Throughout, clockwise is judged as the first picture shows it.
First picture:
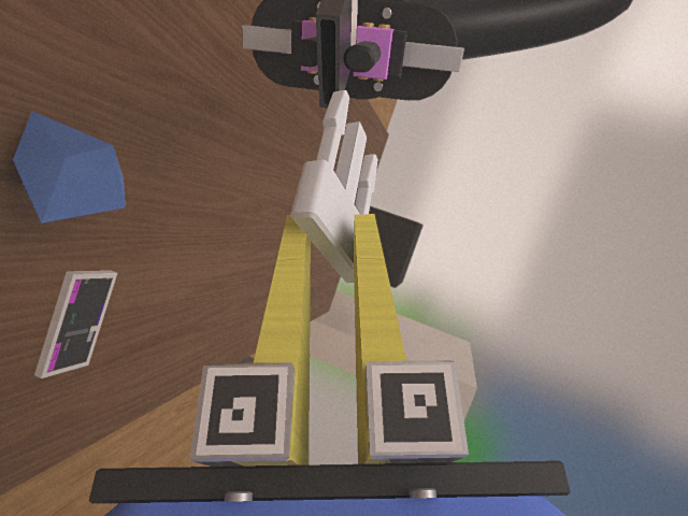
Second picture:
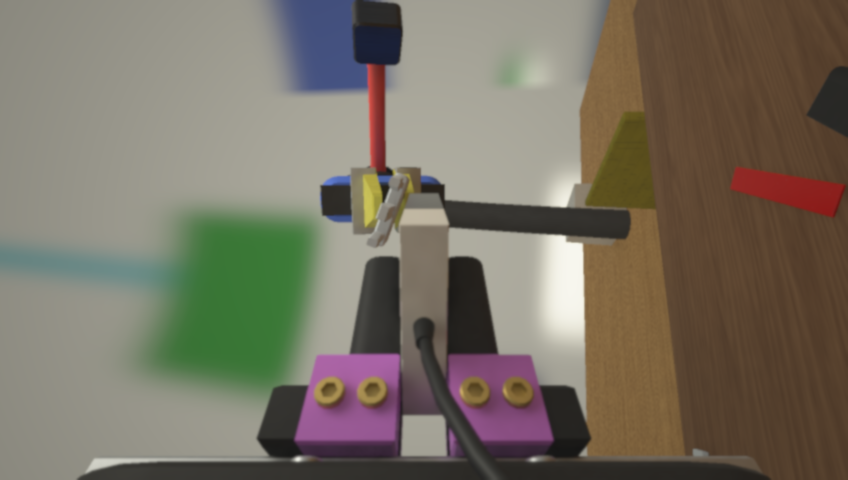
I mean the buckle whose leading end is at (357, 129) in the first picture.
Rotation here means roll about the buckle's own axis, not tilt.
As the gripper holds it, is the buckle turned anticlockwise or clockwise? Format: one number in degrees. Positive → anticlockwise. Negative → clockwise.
22
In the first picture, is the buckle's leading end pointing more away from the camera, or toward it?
Away
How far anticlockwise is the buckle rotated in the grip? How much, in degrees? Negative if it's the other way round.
22
